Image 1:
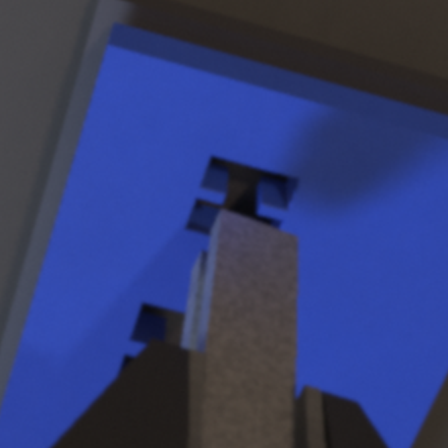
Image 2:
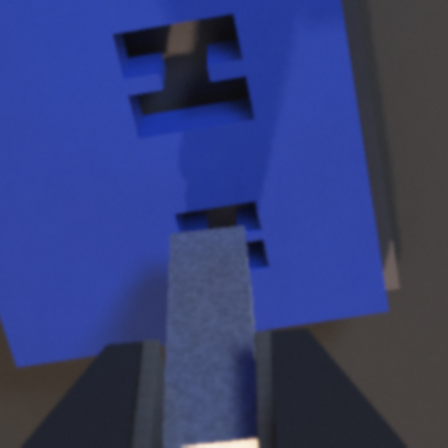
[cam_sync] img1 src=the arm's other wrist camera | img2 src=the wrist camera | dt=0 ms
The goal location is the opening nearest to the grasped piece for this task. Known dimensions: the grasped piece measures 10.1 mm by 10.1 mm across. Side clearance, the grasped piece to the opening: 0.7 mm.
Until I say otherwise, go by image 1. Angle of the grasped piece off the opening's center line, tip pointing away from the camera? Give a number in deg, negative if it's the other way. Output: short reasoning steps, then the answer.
If it were straight, the grasped piece would be seen about 37° from end-on
It's seen about 38° from end-on
Its rear end leans 38 - 37 = 1° away from the camera, so its tip points towards the camera
Answer: -1
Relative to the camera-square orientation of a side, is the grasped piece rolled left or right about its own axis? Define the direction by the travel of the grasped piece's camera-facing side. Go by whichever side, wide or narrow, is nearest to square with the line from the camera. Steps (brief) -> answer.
Across its tip, its midline runs from (206, 239) to (282, 266)
Square to the camera, that would run from (203, 249) to (285, 256)
So it's rolled about 18° right
Answer: right
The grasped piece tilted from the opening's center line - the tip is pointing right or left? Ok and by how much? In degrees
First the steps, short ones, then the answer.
Tip at (244, 253)
30 mm back along its center line: (229, 443)
If it were straight, that would be at (241, 440)
The difference has a component of 11.7 px left
At about 10.08 px/mm, that's 11.7 / 10.08 = 1.2 mm
Its rear end leans asin(1.2 / 30) = 2° that way, so its tip points right
Answer: 2 degrees right
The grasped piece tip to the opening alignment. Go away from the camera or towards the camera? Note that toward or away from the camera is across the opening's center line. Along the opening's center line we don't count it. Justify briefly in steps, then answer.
Image 1: tip at (244, 253), opening at (242, 204)
Image 2: tip at (211, 260), opening at (222, 241)
Let g be the gap along the axis, d the offset away from image 1's camera, and s the offset to the right in image 1
s ≈ 0.5 mm
In image 1 it looks 5.9 mm out along the axis: 0.57 g + 0.82 d = 5.9
In image 2 it looks 2.6 mm out along the axis: 0.59 g - 0.72 d + 0.36 s = 2.6
Solving: g = 7.0 mm, d = 2.4 mm
Answer: towards
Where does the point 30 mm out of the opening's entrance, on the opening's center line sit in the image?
(237, 372)
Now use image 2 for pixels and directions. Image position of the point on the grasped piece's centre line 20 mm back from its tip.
(213, 361)
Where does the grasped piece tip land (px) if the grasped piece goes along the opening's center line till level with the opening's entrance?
(211, 230)
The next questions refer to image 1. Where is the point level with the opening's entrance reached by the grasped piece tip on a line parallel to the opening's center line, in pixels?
(245, 220)
